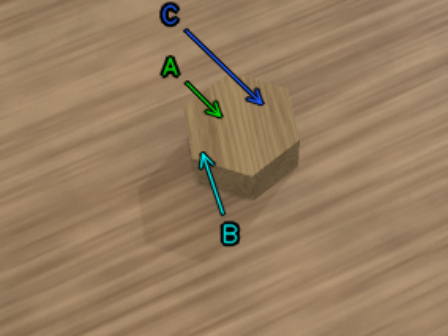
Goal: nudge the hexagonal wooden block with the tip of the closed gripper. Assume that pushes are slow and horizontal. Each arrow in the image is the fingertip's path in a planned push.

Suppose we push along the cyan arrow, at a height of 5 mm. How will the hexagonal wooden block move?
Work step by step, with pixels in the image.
The push goes from (223, 213) to (202, 154).
In the image, it goes mostly up.
The center of mass is at (242, 137). Projected to the push's height, it's at (243, 145).
The push's line passes left of the center of mass.
Pushing up, left of the center of mass, turns it clockwise.
Answer: It slides, and turns clockwise by about 30° (seen from above).
